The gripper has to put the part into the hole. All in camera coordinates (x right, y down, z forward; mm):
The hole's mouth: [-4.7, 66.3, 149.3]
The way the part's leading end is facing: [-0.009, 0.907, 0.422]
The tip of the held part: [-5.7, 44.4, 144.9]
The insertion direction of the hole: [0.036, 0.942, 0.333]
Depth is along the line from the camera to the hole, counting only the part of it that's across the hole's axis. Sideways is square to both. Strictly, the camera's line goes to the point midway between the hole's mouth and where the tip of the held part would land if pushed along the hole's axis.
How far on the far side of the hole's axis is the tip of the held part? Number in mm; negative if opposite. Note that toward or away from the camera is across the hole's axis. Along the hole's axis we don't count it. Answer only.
3.1

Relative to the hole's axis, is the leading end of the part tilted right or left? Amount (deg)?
Left, 2 degrees

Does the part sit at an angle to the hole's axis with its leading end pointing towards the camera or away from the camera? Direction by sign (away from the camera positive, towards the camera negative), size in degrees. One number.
6
